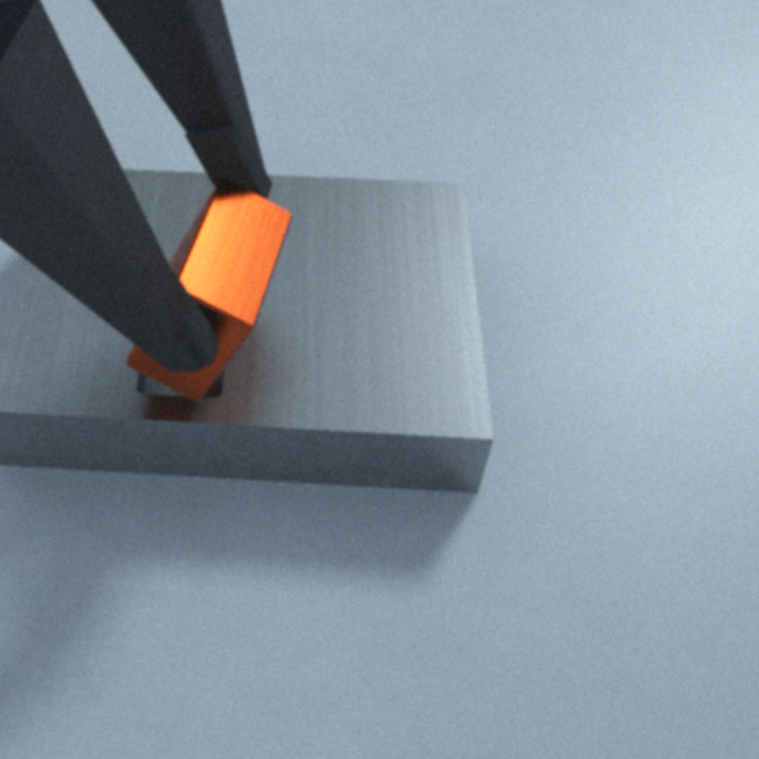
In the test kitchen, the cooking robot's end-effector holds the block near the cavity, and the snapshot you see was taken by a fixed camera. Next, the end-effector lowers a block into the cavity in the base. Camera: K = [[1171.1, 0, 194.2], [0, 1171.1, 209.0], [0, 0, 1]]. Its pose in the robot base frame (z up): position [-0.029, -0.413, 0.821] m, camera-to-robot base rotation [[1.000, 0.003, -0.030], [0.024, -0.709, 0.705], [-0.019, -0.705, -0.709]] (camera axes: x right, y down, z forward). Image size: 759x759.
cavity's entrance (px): [185, 329]
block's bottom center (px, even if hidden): [185, 326]
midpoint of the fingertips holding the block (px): [223, 270]
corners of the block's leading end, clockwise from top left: [174, 257], [237, 290], [196, 401], [127, 365]
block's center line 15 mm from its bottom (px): [214, 282]
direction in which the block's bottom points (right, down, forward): [-0.38, 0.62, 0.68]
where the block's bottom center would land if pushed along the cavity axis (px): [185, 339]
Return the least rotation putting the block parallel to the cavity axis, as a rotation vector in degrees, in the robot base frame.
[-2, -23, 0]
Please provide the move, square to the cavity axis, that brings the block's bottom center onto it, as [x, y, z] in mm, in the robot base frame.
[0.0, 2.5, 0.0]
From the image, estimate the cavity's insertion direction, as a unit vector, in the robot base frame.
[0.00, 0.00, -1.00]
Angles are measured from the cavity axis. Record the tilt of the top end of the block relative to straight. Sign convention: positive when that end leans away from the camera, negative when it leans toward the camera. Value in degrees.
-3°
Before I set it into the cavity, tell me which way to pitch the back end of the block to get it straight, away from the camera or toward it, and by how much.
Away from the camera by 3°
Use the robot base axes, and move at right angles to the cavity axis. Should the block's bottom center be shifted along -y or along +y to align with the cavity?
+y
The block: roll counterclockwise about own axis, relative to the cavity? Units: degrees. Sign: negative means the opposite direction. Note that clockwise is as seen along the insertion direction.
-13
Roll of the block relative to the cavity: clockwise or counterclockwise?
clockwise
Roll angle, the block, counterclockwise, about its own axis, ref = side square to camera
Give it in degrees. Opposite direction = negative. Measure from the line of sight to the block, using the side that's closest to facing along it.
+9
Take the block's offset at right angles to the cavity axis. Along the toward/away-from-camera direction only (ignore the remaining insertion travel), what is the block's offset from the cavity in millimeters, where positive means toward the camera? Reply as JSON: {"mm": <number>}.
{"mm": 2.5}
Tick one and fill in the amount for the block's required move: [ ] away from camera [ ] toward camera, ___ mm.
Away from camera, 2.5 mm
